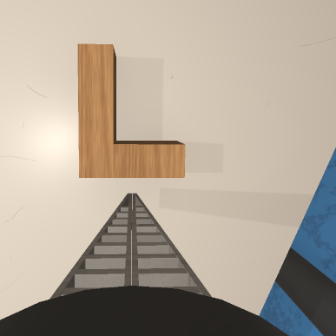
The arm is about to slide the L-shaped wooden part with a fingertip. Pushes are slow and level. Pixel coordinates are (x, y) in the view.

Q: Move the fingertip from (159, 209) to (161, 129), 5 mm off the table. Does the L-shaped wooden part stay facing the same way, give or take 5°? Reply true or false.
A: false

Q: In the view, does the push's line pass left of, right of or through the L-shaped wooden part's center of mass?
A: Right of it

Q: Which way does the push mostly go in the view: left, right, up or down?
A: up
